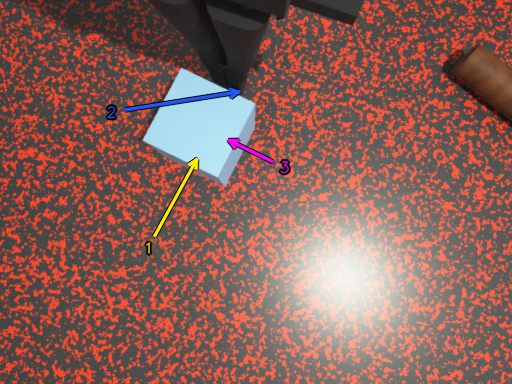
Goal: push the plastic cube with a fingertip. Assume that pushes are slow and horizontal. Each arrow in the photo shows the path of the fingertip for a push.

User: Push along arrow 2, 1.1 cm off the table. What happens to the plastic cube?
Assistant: It slides, and turns clockwise by about 50° (seen from above).
